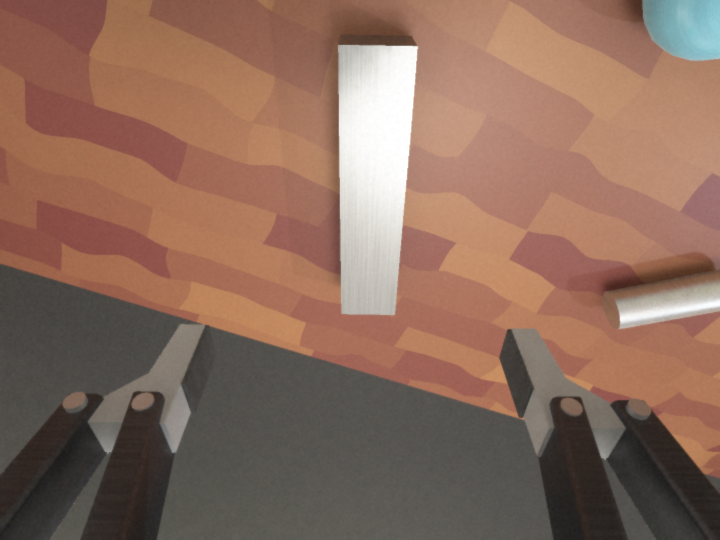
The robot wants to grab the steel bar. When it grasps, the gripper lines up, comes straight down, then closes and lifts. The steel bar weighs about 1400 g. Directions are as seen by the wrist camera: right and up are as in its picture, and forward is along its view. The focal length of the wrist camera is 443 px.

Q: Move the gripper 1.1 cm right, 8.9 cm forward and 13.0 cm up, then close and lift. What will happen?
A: It swings in the fingers, since they grip too far from its center of mass.
